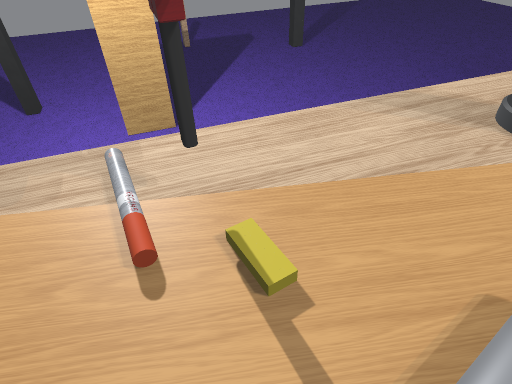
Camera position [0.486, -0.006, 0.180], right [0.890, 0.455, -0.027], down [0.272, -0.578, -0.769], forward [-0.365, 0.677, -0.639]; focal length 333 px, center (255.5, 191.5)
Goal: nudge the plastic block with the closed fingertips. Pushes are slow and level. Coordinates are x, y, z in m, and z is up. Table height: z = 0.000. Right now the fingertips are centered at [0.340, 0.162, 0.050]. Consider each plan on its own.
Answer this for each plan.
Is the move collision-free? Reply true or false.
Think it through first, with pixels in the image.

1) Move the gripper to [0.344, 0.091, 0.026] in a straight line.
Path of the gripper's tip: [189, 142] to [135, 227]
Height above the table: 0.050 m to 0.026 m
Nothing is in the way.
Answer: true

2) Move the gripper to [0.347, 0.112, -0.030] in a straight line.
Path of the gripper's tip: [189, 142] to [175, 261]
Height above the table: 0.050 m to -0.030 m
After 0.059 m, a finger hits the table at [187, 217].
Answer: false
